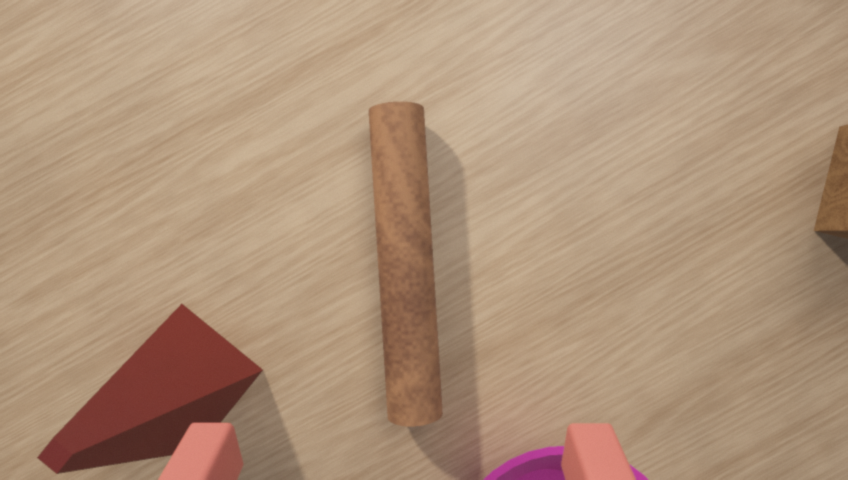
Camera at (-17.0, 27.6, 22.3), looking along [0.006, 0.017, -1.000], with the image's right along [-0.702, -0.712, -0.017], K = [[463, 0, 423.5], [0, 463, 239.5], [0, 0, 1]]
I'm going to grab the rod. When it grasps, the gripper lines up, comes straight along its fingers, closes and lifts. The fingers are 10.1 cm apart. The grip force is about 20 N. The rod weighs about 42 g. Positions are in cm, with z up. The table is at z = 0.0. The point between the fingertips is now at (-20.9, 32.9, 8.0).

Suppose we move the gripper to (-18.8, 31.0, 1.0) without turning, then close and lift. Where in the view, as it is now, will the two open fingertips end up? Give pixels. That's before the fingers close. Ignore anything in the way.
(299, 315) and (517, 315)

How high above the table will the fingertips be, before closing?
1.0 cm

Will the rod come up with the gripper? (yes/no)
yes
